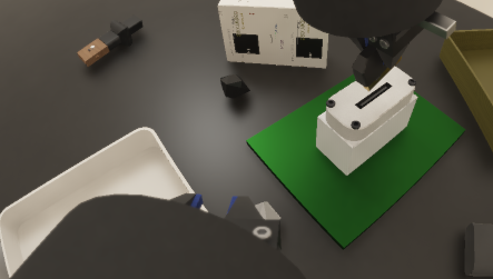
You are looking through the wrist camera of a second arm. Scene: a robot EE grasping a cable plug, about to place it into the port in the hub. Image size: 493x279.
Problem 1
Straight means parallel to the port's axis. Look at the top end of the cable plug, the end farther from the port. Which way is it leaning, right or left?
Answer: Left

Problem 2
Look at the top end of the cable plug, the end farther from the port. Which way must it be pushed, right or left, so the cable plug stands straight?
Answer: Right

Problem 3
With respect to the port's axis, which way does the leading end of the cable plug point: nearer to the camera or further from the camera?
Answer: further

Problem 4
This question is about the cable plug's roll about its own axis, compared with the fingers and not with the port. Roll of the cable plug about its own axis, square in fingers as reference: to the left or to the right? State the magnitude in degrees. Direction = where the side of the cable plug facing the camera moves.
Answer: 0°

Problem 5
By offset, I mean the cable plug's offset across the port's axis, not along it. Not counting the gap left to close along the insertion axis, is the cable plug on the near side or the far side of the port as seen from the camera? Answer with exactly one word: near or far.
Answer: far

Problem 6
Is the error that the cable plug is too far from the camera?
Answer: Yes
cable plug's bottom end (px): [383, 73]
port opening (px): [374, 95]
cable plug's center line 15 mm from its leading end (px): [380, 58]
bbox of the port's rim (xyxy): [354, 81, 392, 109]
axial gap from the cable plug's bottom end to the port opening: 2.04 cm
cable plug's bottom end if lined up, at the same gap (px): [379, 74]
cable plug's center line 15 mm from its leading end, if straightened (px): [387, 56]
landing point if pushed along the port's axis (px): [378, 93]
